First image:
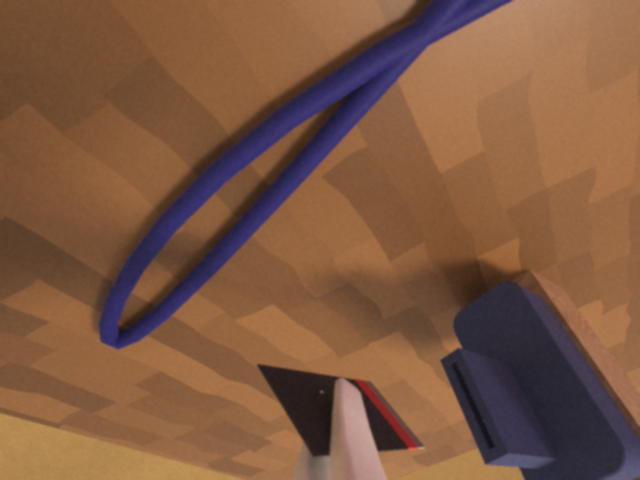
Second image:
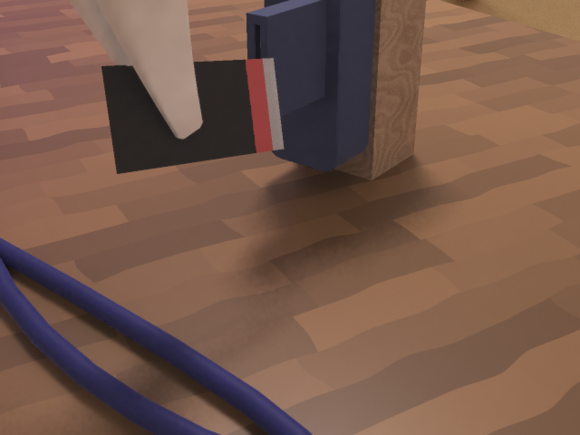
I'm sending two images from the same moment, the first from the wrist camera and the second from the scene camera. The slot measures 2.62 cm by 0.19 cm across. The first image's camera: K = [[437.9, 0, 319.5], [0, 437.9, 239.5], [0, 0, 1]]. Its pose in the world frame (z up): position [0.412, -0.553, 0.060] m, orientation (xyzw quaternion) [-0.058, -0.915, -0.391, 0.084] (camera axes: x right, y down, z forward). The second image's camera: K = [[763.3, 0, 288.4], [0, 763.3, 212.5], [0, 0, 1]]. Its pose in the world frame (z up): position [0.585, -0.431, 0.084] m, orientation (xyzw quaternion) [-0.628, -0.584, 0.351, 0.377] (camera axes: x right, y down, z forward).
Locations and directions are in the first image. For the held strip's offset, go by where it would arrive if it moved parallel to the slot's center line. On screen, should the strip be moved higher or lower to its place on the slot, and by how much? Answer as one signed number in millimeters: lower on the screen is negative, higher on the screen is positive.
+7.0 mm
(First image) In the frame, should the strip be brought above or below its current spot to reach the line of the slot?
Above
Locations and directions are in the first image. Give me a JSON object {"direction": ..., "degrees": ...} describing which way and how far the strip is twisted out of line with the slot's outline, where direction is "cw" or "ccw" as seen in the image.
{"direction": "ccw", "degrees": 19}
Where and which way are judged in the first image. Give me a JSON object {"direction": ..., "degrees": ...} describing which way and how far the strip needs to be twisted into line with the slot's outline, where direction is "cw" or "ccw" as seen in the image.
{"direction": "cw", "degrees": 19}
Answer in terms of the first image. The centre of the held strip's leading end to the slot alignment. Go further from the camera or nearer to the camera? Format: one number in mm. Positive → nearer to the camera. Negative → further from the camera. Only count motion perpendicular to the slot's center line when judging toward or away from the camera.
16.9
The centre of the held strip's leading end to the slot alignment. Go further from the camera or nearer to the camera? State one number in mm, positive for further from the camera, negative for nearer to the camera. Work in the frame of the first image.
-16.9
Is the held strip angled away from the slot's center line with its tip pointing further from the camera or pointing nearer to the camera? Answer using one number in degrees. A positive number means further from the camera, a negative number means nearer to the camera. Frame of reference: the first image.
14
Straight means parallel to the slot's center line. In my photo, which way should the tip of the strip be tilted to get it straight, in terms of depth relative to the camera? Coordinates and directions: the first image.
Toward the camera
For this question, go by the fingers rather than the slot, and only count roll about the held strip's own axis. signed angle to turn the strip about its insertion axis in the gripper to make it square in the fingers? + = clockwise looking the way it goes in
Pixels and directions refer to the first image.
+19°
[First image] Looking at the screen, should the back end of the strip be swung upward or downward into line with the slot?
upward
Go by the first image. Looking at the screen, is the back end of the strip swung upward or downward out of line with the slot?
downward
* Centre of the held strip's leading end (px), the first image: (395, 413)
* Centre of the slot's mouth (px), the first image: (470, 402)
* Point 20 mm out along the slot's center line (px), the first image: (429, 393)
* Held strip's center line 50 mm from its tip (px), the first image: (290, 406)
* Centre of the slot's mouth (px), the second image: (257, 68)
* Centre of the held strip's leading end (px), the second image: (277, 103)
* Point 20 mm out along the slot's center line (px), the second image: (212, 86)
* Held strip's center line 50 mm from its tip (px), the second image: (118, 119)
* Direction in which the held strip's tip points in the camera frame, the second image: [0.74, -0.17, 0.66]
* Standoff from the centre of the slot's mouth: 12.9 mm
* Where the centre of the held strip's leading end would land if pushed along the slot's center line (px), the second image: (305, 91)
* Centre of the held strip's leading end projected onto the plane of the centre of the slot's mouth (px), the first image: (422, 417)
